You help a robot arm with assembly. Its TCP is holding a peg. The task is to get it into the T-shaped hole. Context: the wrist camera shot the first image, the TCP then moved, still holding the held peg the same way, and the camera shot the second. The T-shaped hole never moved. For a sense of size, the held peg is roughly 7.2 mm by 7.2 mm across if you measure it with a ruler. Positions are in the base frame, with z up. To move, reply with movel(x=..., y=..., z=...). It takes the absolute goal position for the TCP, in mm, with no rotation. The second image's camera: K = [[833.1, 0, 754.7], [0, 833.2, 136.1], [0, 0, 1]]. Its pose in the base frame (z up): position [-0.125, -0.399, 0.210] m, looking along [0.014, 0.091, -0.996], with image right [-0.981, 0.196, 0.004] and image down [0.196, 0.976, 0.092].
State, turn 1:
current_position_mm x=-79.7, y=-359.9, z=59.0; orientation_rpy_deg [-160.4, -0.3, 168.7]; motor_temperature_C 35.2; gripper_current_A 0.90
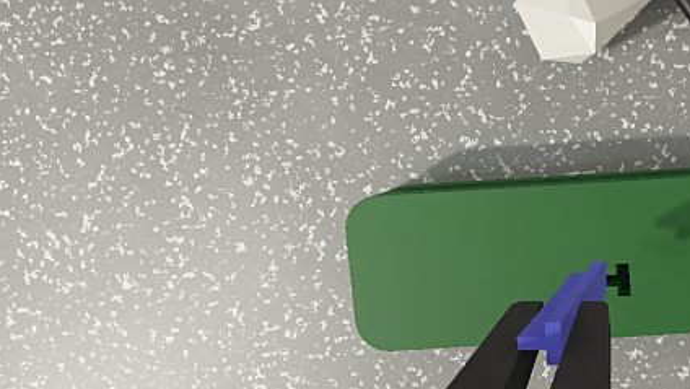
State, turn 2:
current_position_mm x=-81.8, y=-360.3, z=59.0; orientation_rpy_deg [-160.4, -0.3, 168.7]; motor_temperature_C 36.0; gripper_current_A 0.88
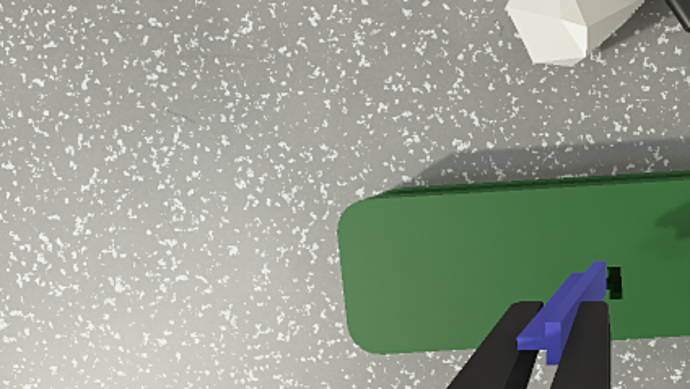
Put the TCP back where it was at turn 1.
movel(x=-79.7, y=-359.9, z=59.0)

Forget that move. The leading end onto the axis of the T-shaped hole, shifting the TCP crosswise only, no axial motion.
movel(x=-81.1, y=-354.5, z=59.0)

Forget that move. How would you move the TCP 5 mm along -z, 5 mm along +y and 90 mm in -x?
movel(x=-171.8, y=-355.3, z=54.0)
